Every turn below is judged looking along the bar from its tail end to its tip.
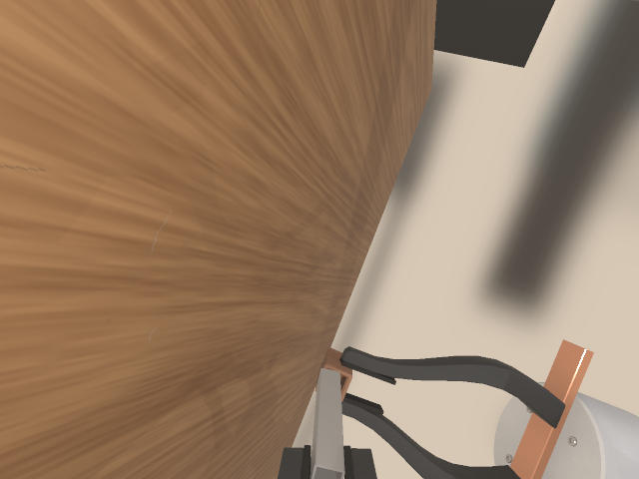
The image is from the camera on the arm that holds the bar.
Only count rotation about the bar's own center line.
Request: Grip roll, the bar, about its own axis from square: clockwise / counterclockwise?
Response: Clockwise
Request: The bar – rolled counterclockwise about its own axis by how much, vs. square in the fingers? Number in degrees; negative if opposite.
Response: -13
